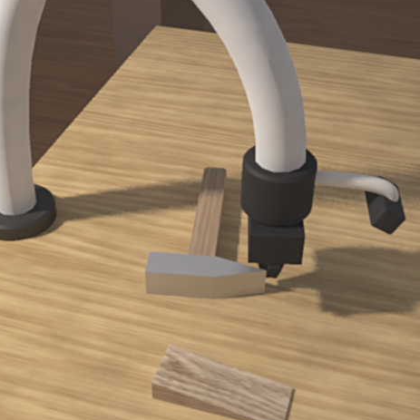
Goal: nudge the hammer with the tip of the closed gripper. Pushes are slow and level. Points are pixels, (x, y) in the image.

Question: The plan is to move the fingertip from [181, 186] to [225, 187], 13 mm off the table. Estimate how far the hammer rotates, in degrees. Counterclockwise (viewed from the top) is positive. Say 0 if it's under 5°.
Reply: -14
